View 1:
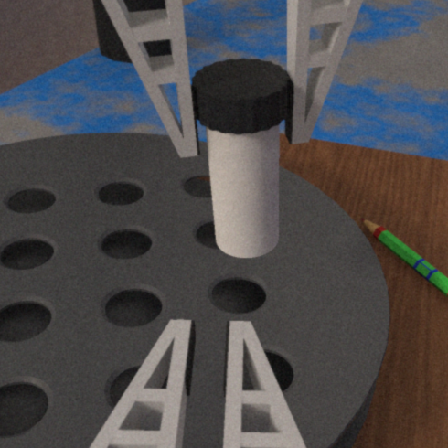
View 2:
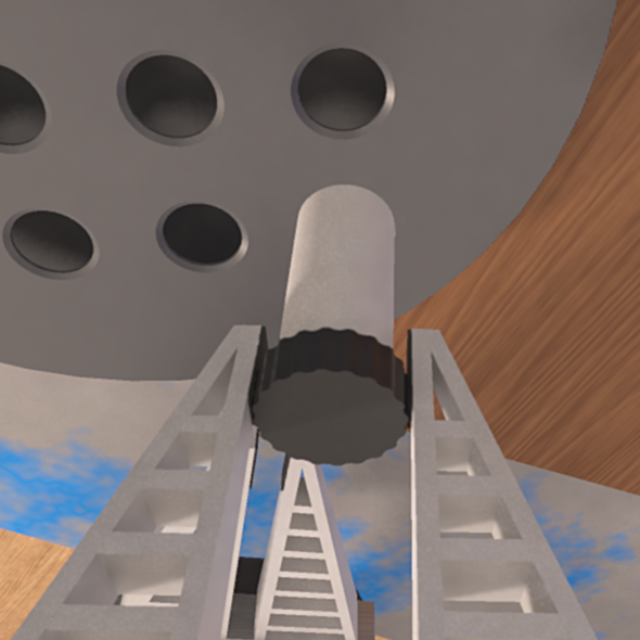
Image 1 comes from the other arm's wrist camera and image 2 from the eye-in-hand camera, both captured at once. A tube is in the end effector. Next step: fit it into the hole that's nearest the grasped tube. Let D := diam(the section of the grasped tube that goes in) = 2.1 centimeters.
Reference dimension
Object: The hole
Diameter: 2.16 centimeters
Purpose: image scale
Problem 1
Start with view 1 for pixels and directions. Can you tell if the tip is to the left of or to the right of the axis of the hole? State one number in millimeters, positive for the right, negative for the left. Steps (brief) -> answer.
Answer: Tip at [247, 240], hole at [239, 292]
Gap along the axis ≈ 34.4 mm
Pushed straight in, it lands at [244, 314]
Its miss has a component of 6.1 px to the right
Scale that way ≈ 2.6 px/mm
Offset = 6.1 / 2.6 = 2.3 mm
Final answer: +2.3
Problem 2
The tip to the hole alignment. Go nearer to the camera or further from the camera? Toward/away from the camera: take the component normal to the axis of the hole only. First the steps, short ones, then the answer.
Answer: View 1: tip at [247, 240], hole at [239, 292]
View 2: tip at [346, 222], hole at [342, 93]
Let g be the gap along the axis, d the offset away from view 1's camera, and s the offset to the right in view 1
s ≈ 2.4 mm
In view 1 it looks 17.6 mm out along the axis: 0.75 g + 0.66 d = 17.6
In view 2 it looks 27.0 mm out along the axis: 0.45 g - 0.87 d + 0.19 s = 27.0
Solving: g = 34.6 mm, d = -12.6 mm
Final answer: Further
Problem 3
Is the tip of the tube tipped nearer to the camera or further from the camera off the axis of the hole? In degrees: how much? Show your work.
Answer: Tip at [247, 240]
50 mm back along its center line: [241, 95]
If it were straight, that would be at [253, 92]
The difference has a component of 2.9 px nearer to the camera
At about 1.5 px/mm, that's 2.9 / 1.5 = 1.9 mm
Its rear end leans asin(1.9 / 50) = 2° that way, so its tip points further from the camera
Final answer: 2° further
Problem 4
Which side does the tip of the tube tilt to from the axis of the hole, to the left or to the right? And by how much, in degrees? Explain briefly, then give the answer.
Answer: Tip at [247, 240]
50 mm back along its center line: [241, 95]
If it were straight, that would be at [253, 92]
The difference has a component of 12.0 px to the left
At about 3.63 px/mm, that's 12.0 / 3.63 = 3.3 mm
Its rear end leans asin(3.3 / 50) = 4° that way, so its tip points to the right
Final answer: 4° right
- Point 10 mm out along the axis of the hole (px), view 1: [239, 272]
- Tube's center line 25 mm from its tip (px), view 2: [340, 300]
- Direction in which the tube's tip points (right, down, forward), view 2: [0.01, -0.71, 0.71]
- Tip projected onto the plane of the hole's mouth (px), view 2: [343, 141]
